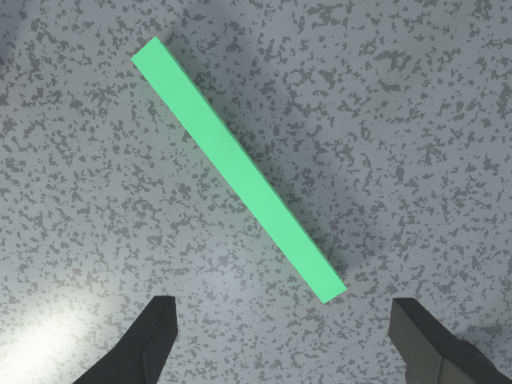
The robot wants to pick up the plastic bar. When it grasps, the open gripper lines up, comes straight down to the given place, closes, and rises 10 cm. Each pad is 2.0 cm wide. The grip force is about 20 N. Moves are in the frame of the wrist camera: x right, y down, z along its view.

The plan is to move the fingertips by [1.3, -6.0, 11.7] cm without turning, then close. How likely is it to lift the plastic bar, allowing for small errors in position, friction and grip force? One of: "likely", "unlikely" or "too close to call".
too close to call

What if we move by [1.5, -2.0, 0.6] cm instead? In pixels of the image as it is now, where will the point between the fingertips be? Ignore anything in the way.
[312, 269]

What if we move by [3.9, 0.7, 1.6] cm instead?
[351, 314]

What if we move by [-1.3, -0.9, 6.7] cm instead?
[255, 259]

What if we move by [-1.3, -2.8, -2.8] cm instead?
[254, 277]
